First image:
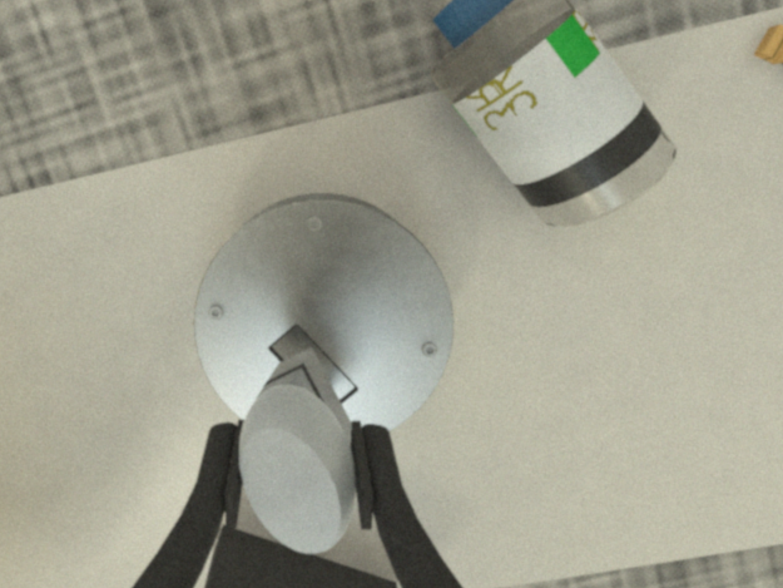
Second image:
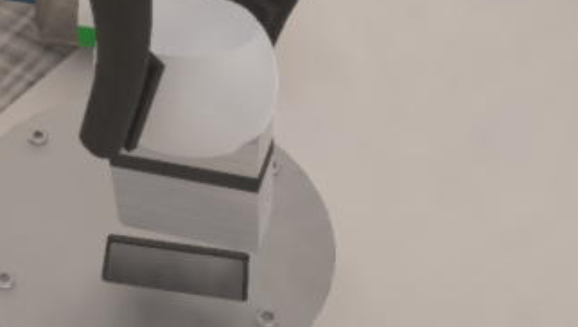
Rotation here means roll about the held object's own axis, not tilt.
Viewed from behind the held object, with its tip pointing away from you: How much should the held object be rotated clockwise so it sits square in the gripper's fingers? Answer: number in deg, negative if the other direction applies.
29
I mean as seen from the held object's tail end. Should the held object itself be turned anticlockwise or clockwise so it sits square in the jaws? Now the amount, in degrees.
clockwise, 29°
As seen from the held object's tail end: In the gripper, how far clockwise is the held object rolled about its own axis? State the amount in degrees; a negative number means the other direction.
-29
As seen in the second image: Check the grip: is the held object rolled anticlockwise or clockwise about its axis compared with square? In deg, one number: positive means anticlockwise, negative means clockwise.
29
